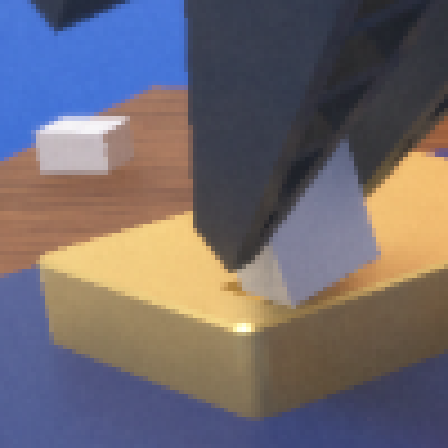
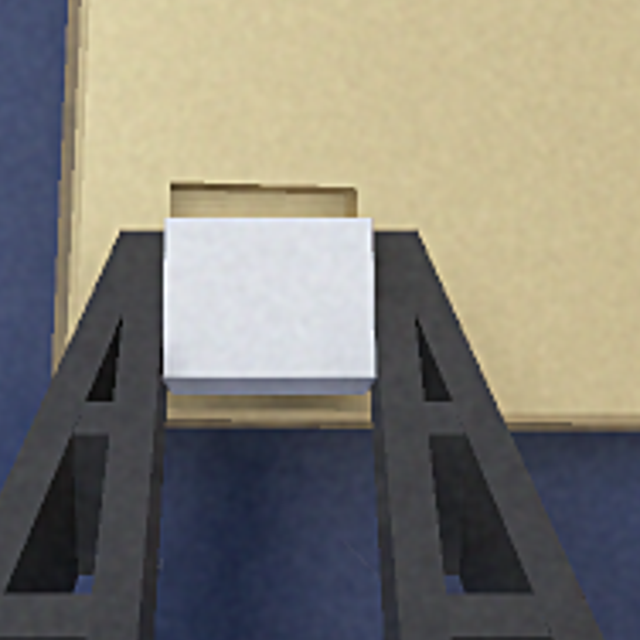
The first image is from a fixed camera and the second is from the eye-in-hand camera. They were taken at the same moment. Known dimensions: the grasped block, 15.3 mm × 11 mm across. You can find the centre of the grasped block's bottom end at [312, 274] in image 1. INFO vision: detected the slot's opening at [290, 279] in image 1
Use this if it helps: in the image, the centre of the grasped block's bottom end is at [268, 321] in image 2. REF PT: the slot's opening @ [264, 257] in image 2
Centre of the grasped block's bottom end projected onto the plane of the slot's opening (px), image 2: [265, 323]
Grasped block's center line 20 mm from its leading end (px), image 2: [268, 296]
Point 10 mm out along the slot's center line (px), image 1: [281, 208]
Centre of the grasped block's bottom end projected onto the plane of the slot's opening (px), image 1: [314, 285]
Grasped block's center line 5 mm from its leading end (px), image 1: [302, 241]
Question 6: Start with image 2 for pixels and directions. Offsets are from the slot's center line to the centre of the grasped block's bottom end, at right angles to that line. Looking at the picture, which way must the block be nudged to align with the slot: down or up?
Up
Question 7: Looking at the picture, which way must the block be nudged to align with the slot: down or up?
Up
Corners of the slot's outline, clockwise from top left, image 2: [170, 181], [356, 187], [359, 334], [167, 330]
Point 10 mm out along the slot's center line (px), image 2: [287, 241]
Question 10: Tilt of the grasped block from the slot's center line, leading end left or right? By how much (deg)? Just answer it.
Right, 11°
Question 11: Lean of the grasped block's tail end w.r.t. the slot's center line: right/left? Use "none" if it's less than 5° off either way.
Left
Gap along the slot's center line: 1.6 mm
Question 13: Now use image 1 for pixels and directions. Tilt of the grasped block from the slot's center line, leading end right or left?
Right
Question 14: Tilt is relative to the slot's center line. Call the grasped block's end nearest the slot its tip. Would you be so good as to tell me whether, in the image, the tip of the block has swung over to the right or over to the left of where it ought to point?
It has swung 9° over to the right.
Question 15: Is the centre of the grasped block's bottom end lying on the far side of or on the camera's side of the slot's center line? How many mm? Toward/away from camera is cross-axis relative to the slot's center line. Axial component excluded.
Camera's side, 4.2 mm
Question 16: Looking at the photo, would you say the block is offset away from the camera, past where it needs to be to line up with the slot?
No
